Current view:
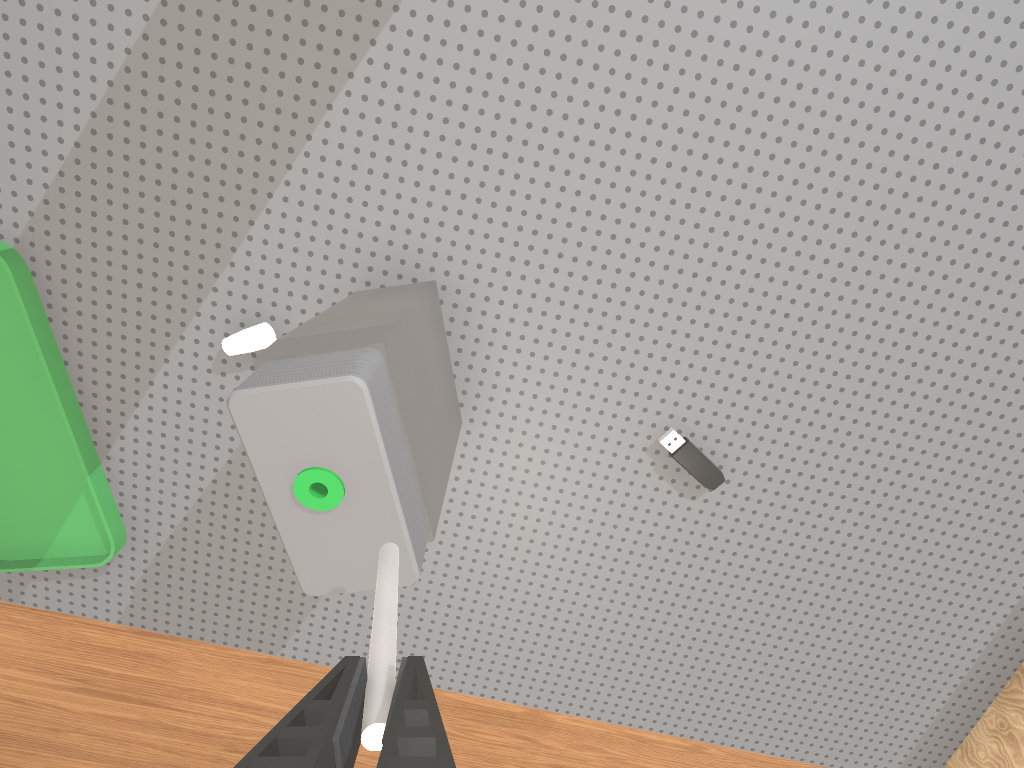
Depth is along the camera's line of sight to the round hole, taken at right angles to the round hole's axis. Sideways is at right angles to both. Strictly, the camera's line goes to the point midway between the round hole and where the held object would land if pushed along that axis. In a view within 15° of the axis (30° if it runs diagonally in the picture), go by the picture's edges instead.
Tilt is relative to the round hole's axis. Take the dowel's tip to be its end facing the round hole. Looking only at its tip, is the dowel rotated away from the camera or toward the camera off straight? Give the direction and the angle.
Away from the camera, 17°
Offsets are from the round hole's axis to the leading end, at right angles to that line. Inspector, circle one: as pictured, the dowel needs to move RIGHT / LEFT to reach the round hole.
Left
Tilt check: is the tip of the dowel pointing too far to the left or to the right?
left
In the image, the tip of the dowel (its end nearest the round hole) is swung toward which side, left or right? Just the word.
left
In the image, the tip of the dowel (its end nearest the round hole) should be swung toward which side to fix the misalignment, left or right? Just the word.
right
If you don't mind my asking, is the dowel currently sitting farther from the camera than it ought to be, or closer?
farther
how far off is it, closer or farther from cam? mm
farther, 1 mm
